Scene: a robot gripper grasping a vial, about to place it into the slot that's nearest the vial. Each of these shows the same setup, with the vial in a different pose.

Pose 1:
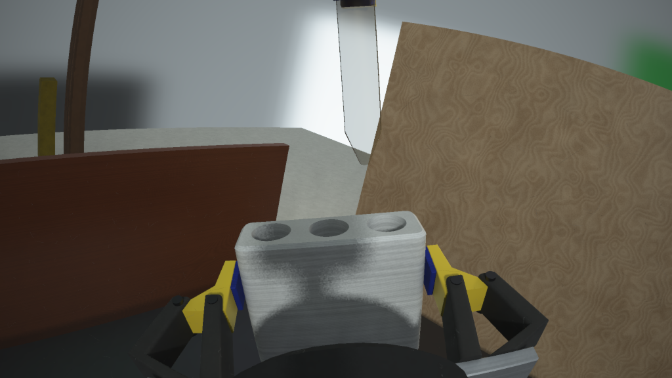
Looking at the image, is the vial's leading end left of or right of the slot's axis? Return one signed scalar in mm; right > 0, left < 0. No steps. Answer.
-8.4

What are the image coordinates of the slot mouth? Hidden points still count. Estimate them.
(386,222)

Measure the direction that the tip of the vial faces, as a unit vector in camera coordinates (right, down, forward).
[0.07, 0.94, 0.32]

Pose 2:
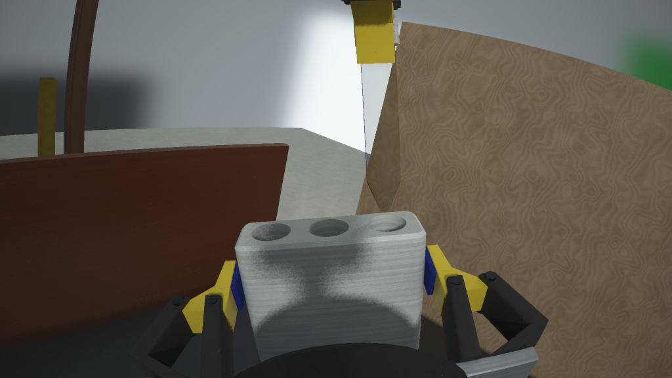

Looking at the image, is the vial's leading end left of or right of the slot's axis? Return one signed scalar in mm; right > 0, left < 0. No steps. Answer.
-0.7

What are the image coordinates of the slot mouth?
(386,222)

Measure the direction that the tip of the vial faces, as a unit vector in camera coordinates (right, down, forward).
[0.06, 0.97, 0.24]

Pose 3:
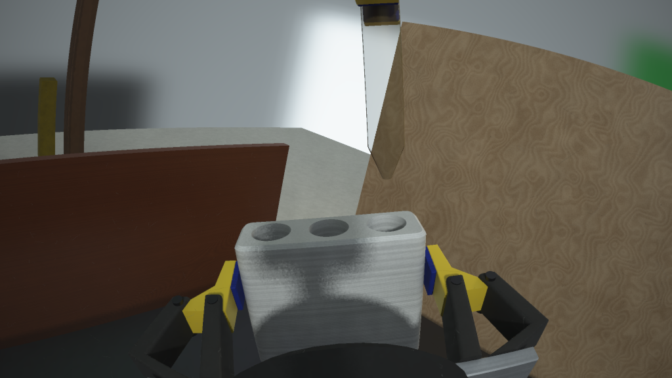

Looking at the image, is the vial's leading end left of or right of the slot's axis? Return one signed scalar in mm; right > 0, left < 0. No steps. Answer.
0.5

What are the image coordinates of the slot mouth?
(386,222)

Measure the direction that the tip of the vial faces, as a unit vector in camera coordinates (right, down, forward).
[0.06, 0.94, 0.34]

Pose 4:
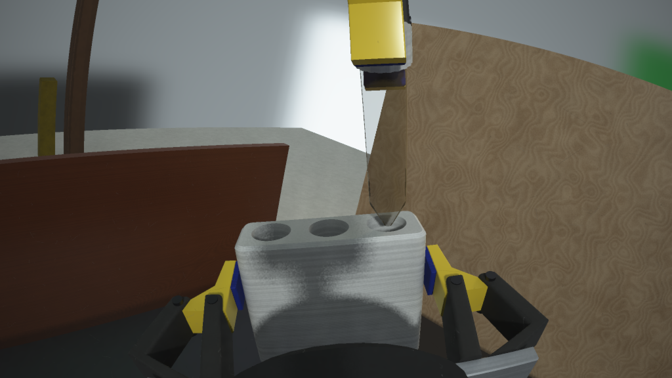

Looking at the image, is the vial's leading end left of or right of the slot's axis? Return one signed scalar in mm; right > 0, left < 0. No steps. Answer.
0.7

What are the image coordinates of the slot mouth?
(386,222)

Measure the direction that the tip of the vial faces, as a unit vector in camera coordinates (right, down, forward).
[0.10, 0.76, 0.64]

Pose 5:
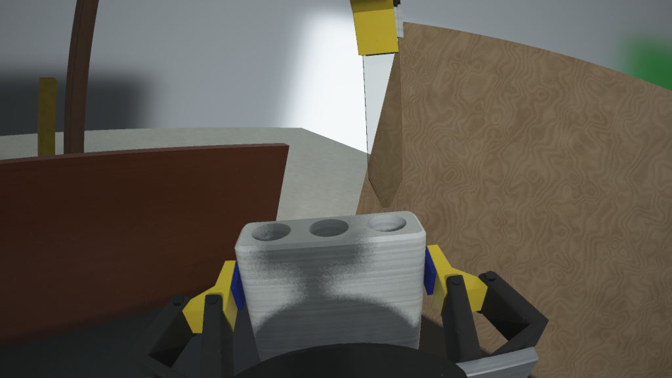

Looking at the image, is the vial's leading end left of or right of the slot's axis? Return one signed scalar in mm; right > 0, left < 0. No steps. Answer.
-0.1

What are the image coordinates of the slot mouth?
(386,222)

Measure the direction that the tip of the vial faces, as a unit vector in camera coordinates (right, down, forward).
[0.06, 0.94, 0.34]

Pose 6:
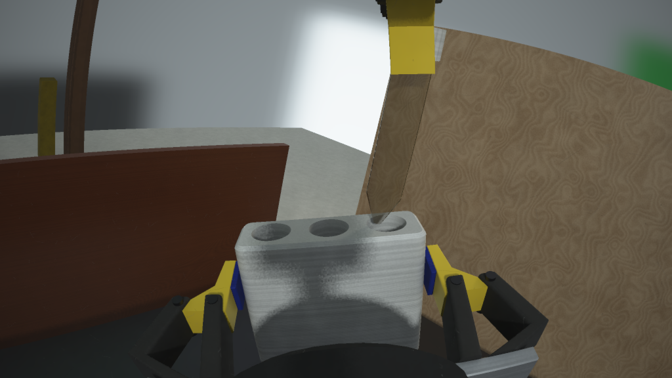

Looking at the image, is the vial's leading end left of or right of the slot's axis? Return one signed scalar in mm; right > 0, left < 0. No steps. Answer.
-4.0

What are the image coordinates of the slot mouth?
(386,222)

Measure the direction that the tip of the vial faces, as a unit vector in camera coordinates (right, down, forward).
[-0.15, 0.88, 0.46]

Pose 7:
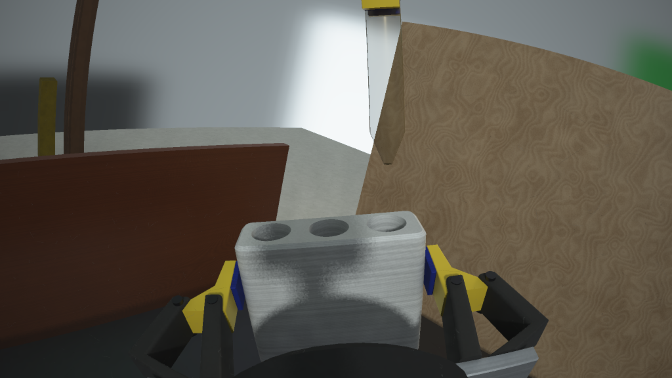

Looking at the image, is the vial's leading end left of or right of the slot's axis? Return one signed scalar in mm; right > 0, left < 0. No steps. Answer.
1.0

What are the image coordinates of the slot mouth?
(386,222)

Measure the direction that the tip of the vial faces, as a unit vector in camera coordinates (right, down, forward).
[0.04, 0.98, 0.21]

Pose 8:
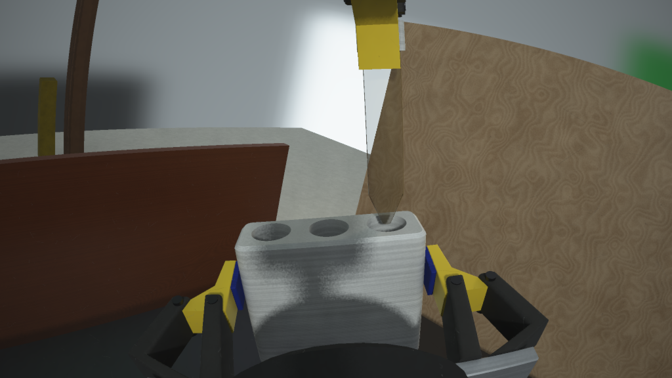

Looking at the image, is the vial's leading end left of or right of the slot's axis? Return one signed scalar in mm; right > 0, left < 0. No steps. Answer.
0.0

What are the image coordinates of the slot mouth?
(386,222)

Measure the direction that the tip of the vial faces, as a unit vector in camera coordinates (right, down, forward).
[0.06, 0.94, 0.34]
